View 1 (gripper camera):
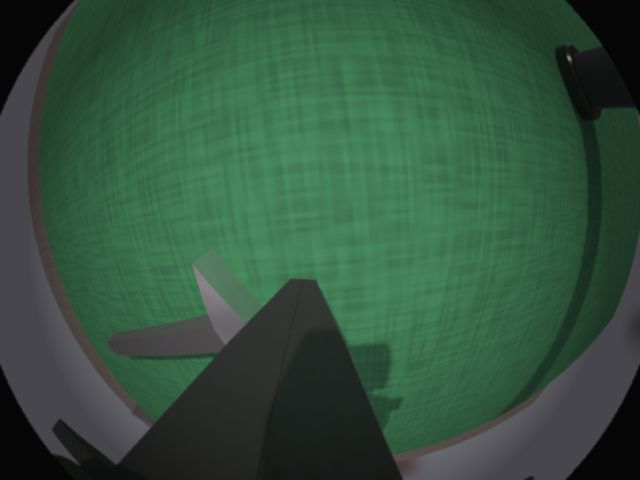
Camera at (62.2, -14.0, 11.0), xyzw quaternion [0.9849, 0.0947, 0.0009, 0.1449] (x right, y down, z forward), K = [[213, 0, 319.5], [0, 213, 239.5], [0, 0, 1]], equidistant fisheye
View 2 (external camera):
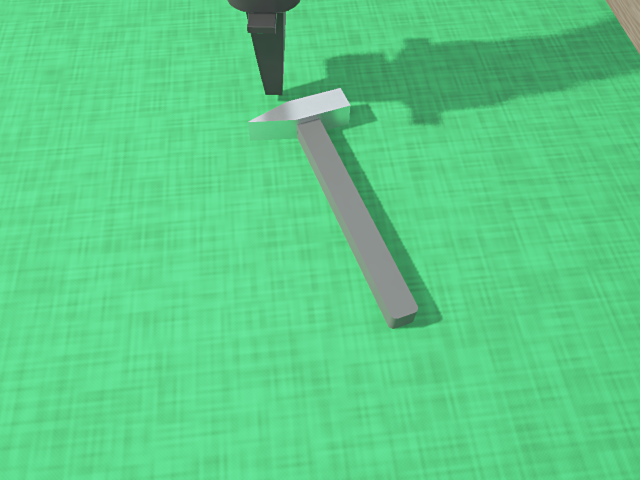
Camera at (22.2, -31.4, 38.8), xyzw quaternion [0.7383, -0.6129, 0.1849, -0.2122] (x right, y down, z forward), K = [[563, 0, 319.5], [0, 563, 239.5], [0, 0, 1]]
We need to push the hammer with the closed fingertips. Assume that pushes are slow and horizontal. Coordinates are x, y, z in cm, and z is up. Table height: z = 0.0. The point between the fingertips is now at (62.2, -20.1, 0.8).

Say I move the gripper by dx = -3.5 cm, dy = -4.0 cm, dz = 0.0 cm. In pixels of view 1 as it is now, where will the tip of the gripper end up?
(242, 329)

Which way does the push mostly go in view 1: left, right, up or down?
left

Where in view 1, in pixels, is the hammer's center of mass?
(230, 335)

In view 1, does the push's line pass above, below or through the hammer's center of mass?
Through it

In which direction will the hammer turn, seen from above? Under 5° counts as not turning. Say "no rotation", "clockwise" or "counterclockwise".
no rotation
